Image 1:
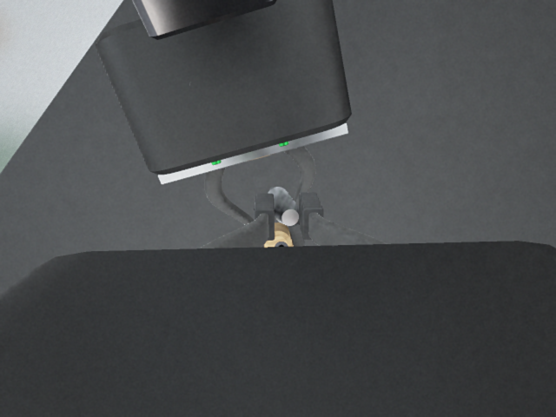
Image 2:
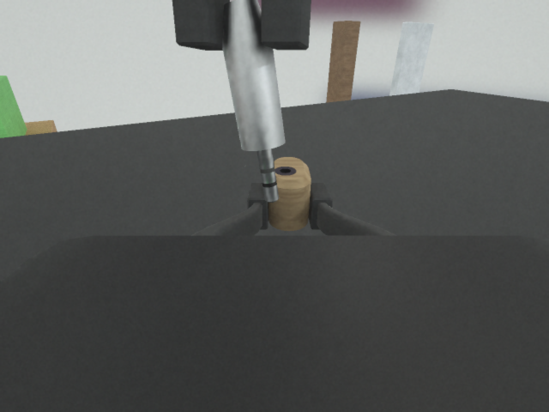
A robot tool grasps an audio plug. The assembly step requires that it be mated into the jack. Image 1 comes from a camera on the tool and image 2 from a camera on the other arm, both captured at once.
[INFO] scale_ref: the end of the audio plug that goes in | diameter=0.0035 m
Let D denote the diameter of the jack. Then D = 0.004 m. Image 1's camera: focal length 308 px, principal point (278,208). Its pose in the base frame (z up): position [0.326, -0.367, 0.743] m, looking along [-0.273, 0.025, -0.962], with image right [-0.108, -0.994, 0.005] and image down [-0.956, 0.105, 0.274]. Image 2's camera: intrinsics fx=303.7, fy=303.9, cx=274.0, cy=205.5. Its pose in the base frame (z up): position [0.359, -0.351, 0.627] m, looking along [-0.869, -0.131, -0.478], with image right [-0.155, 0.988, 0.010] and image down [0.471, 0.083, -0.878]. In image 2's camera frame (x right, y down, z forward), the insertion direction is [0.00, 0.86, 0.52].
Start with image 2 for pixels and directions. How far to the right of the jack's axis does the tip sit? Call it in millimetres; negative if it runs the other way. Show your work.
Tip at (272,200), jack at (285,170)
Gap along the axis ≈ 7.3 mm
Pushed straight in, it lands at (272,225)
Its miss has a component of 12.1 px to the left
Scale that way ≈ 3.25 px/mm
Offset = 12.1 / 3.25 = 3.7 mm
Answer: -3.7
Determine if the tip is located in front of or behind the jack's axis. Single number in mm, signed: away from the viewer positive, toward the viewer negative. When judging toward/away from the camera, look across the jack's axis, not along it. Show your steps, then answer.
Image 2: tip at (272,200), jack at (285,170)
Image 1: tip at (272,189), jack at (281,248)
Let g be the gap along the axis, d the offset away from image 2's camera, and s the offset to the right in image 2
s ≈ -3.7 mm
In image 2 it looks -7.4 mm out along the axis: 0.91 g + 0.41 d + 0.01 s = -7.4
In image 1 it looks -29.1 mm out along the axis: 0.35 g + 0.92 d + 0.19 s = -29.1
Solving: g = 7.0 mm, d = -33.5 mm
Answer: -33.5
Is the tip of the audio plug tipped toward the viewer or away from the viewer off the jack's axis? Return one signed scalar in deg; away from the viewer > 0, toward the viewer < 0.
-7
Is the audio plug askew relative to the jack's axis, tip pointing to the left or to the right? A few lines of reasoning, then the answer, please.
Tip at (272,200)
30 mm back along its center line: (251,69)
If it were straight, that would be at (271,68)
The difference has a component of 21.6 px to the left
At about 4.93 px/mm, that's 21.6 / 4.93 = 4.4 mm
Its rear end leans asin(4.4 / 30) = 8° that way, so its tip points to the right
Answer: Right
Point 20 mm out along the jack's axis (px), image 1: (282,262)
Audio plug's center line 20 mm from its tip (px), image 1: (279,201)
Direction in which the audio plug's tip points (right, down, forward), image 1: [-0.17, -0.31, 0.94]
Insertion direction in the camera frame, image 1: [0.00, -0.23, 0.97]
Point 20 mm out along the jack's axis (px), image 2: (286,113)
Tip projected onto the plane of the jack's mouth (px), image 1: (273,187)
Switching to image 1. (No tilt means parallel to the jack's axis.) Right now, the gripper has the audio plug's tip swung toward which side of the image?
Left
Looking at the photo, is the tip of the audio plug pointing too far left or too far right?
It's pointing too far left.
